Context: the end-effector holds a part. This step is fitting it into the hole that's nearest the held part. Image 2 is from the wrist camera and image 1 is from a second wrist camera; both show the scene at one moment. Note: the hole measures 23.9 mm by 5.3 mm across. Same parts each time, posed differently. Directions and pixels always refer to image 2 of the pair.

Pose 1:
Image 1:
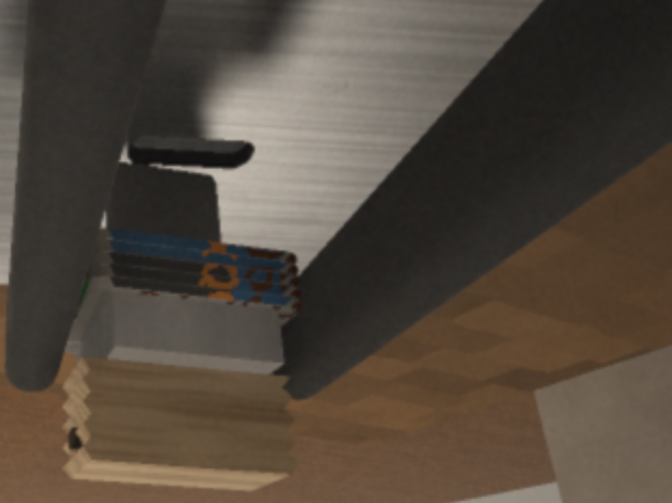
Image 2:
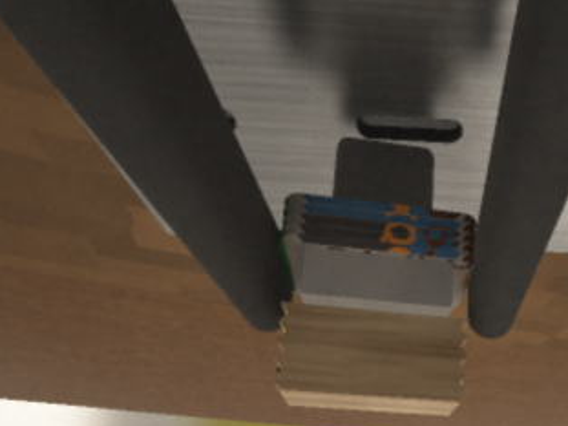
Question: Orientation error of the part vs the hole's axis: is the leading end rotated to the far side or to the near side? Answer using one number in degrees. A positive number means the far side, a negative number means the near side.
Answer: -1
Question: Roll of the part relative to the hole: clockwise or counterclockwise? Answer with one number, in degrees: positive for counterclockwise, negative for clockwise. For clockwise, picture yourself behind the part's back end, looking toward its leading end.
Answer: -5
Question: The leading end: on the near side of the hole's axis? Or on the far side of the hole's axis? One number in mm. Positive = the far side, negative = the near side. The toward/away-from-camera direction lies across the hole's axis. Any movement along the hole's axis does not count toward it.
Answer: 2.4
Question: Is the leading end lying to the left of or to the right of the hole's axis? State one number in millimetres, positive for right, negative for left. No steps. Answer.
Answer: -5.3
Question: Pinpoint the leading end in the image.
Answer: (386, 149)

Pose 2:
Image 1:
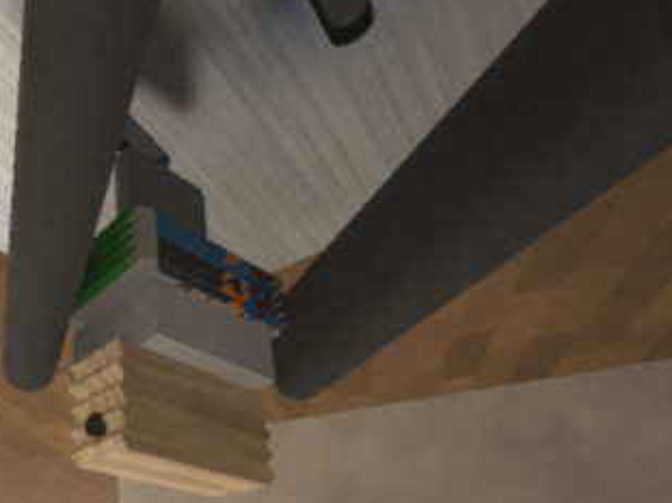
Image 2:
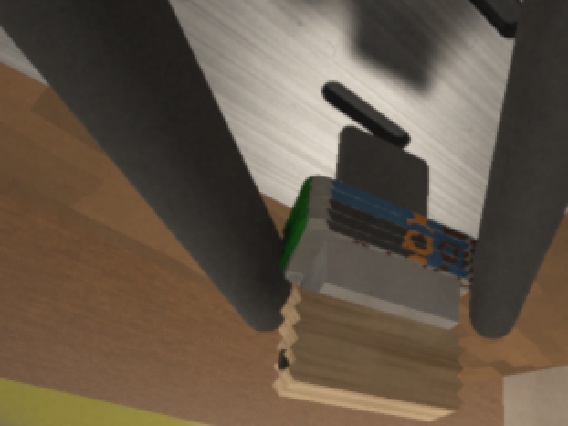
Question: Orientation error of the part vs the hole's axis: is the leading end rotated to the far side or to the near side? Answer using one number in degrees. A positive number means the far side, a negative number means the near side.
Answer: 0
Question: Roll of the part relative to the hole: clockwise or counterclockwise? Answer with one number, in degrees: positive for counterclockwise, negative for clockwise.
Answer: 11
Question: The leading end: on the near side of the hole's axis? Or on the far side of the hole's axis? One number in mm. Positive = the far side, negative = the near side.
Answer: -3.1
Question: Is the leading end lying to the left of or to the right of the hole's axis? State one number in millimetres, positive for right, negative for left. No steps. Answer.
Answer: 4.8
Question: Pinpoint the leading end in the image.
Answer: (386, 149)

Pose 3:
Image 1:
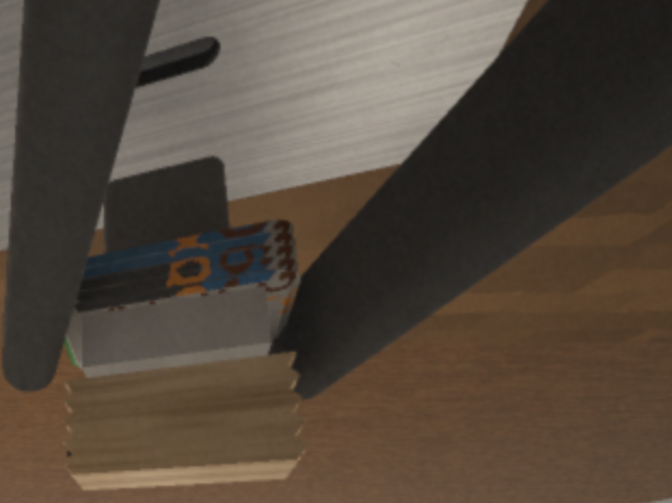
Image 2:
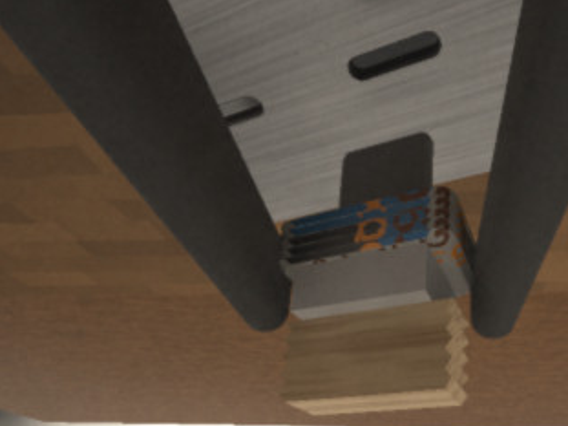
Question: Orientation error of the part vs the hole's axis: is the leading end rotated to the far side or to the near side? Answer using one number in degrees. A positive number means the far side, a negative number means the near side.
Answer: 0
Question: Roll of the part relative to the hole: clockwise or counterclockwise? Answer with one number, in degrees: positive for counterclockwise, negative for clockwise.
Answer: 0
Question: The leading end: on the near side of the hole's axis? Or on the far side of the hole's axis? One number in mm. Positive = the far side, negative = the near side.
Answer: 0.2
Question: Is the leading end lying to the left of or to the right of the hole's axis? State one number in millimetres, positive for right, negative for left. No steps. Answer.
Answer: -0.1
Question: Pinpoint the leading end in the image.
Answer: (387, 149)

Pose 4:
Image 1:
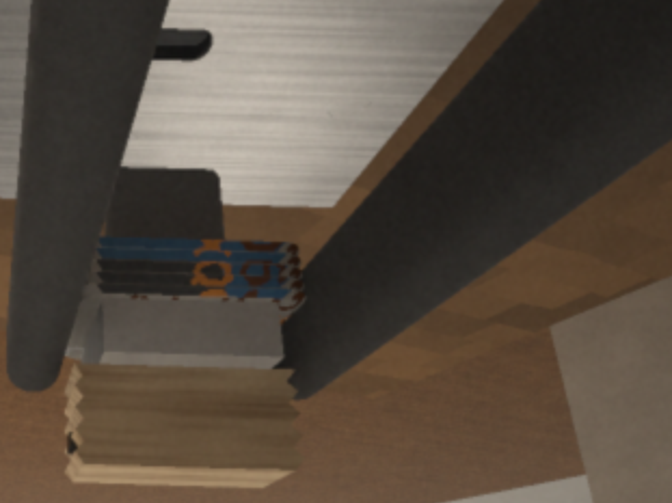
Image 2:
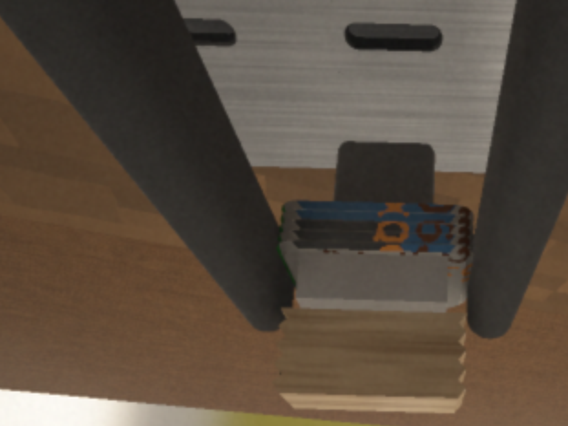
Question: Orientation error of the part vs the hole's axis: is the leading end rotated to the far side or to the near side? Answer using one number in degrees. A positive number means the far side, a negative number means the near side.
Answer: 0
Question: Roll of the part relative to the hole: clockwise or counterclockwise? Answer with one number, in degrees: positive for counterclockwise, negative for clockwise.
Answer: 0
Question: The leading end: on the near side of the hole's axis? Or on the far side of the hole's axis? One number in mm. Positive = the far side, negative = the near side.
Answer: 0.0
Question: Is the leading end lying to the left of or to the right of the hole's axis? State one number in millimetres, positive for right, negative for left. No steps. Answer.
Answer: 0.0
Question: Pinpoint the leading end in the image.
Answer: (386, 149)

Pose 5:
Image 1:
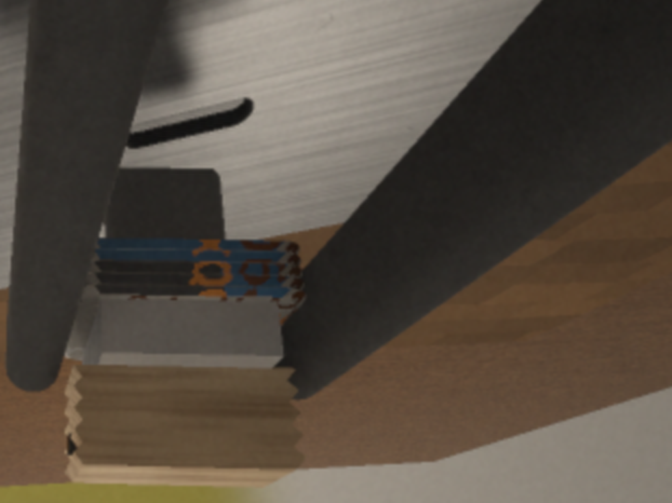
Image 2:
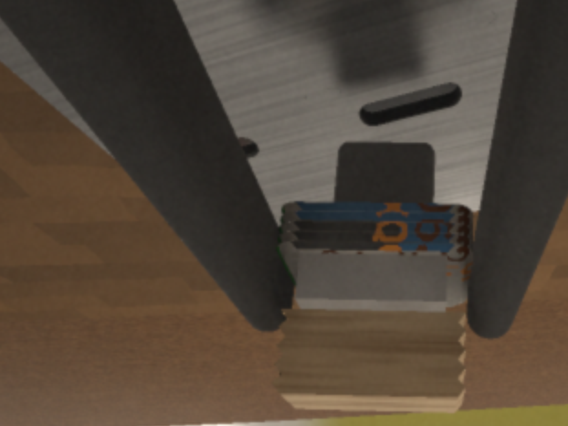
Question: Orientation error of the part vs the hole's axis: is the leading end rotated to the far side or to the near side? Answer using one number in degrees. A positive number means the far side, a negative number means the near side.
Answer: 2
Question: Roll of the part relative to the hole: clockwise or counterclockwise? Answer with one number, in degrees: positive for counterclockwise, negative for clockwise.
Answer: -11
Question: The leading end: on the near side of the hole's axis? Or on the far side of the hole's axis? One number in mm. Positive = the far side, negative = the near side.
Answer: 1.5
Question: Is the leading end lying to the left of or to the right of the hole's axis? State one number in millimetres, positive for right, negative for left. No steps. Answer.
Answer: -6.2
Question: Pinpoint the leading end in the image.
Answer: (386, 149)

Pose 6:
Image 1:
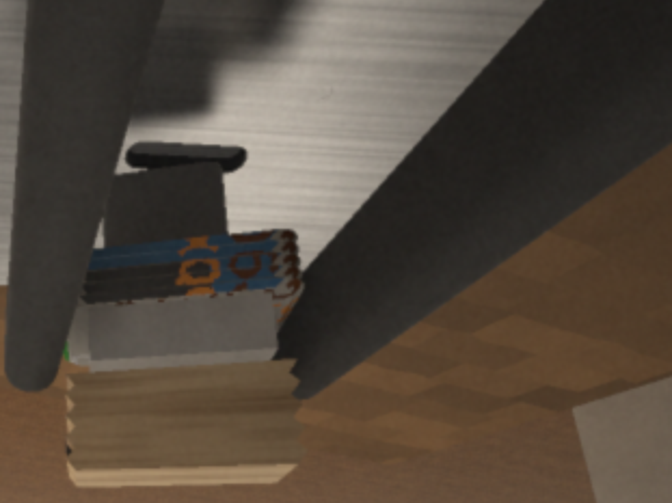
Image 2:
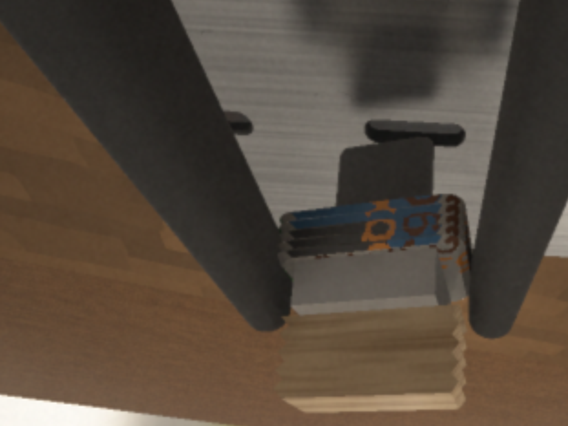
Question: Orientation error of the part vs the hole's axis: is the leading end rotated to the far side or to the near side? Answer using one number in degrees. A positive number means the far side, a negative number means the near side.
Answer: -2
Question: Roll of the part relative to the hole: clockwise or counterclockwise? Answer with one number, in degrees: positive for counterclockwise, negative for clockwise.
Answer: 12
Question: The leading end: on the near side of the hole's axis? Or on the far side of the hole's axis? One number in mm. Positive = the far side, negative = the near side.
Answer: -1.7
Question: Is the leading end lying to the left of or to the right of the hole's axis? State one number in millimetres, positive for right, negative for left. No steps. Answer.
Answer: -6.4
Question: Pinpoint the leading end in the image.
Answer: (386, 149)
